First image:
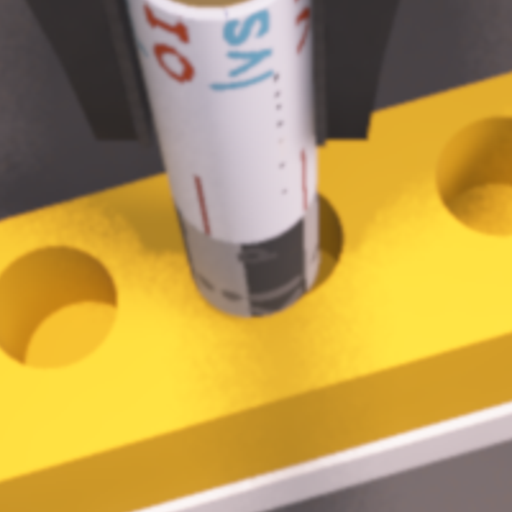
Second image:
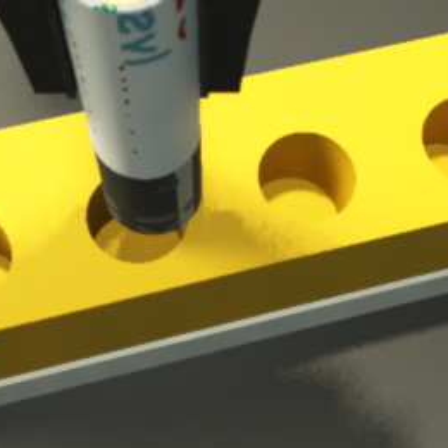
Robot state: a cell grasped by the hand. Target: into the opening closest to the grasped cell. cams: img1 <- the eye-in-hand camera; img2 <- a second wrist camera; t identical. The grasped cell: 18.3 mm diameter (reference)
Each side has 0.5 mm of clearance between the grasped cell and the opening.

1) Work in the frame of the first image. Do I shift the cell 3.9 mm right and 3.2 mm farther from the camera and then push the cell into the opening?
Not yet. Swing the cell's upper end 4 deg left, pivoting on its leading end. Then make that move, and guide it straight in.

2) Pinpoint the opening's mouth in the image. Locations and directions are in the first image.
[277, 241]

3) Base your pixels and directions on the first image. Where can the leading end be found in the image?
[253, 259]

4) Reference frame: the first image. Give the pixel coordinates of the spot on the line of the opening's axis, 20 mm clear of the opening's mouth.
[260, 166]

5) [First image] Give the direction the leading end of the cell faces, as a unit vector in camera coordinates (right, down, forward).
[0.00, 0.24, 0.97]

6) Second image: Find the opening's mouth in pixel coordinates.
[137, 215]

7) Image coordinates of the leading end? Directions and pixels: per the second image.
[153, 190]

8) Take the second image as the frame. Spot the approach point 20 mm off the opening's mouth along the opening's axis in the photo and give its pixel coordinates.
[136, 163]

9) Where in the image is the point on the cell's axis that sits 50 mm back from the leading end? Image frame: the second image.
[132, 22]

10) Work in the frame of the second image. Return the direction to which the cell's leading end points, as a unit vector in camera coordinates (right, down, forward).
[0.00, 0.24, 0.97]

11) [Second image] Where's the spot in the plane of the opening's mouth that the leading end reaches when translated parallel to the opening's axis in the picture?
[153, 196]

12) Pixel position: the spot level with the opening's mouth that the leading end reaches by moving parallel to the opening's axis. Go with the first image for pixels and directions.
[255, 267]
